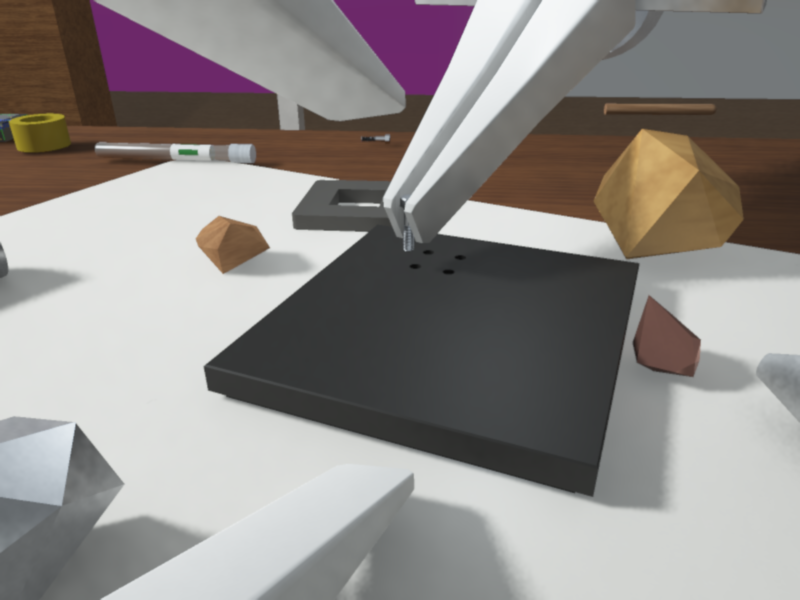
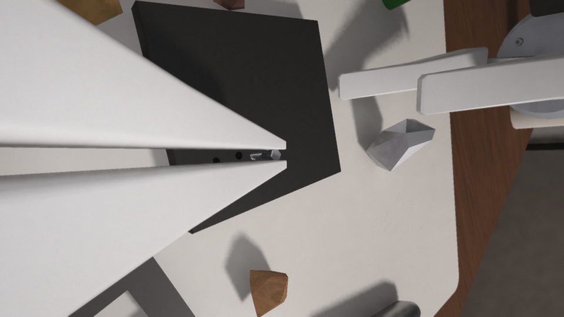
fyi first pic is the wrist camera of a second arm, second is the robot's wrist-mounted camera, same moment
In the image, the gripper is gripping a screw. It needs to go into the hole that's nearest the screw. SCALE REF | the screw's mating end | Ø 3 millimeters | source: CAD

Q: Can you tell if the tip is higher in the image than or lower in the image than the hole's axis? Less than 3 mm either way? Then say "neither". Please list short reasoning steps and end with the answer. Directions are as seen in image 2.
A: Tip at (252, 156), hole at (238, 155)
Gap along the axis ≈ 6.7 mm
Pushed straight in, it lands at (244, 156)
Its miss has a component of 1.1 px down in the image
Scale that way ≈ 2.18 px/mm
Offset = 1.1 / 2.18 = 0.5 mm
Answer: neither

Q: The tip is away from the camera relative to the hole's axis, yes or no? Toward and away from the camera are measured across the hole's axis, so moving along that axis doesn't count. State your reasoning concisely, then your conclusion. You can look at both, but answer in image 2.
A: Image 2: tip at (252, 156), hole at (238, 155)
Image 1: tip at (408, 249), hole at (415, 266)
Let g be the gap along the axis, d the offset away from image 2's camera, and s the offset downward in image 2
s ≈ 0.5 mm
In image 2 it looks 6.0 mm out along the axis: 0.51 g + 0.86 d = 6.0
In image 1 it looks 5.1 mm out along the axis: 0.91 g - 0.35 d + 0.23 s = 5.1
Solving: g = 6.6 mm, d = 3.0 mm
Answer: Yes
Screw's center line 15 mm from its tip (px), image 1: (408, 202)
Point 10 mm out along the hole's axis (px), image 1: (415, 236)
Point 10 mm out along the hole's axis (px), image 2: (251, 155)
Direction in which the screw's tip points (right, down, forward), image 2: [-0.65, 0.03, 0.76]
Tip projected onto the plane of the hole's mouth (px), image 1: (408, 269)

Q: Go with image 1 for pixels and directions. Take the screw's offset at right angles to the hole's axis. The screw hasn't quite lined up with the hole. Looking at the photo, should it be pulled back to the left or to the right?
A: It should be pulled back to the right.

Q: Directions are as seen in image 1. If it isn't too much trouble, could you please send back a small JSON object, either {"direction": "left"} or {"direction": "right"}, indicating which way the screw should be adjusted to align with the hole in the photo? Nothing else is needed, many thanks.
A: {"direction": "right"}
